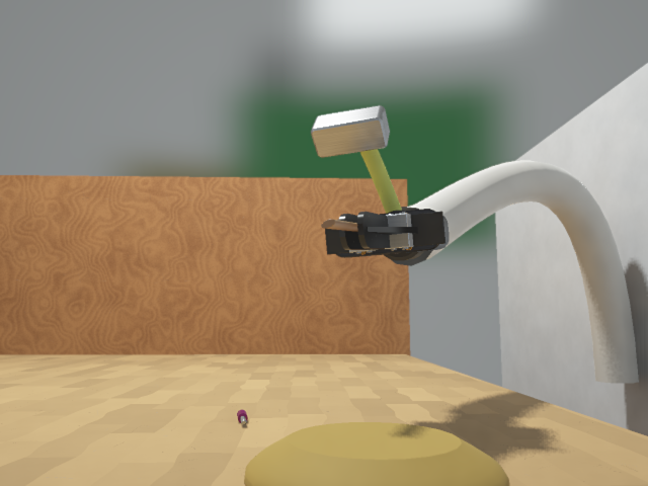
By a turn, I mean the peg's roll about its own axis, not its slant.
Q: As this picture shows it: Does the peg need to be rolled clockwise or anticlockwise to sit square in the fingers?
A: clockwise

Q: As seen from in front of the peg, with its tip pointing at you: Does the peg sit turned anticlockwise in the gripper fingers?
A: yes

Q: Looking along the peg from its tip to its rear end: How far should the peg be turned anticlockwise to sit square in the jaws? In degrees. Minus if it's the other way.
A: -14
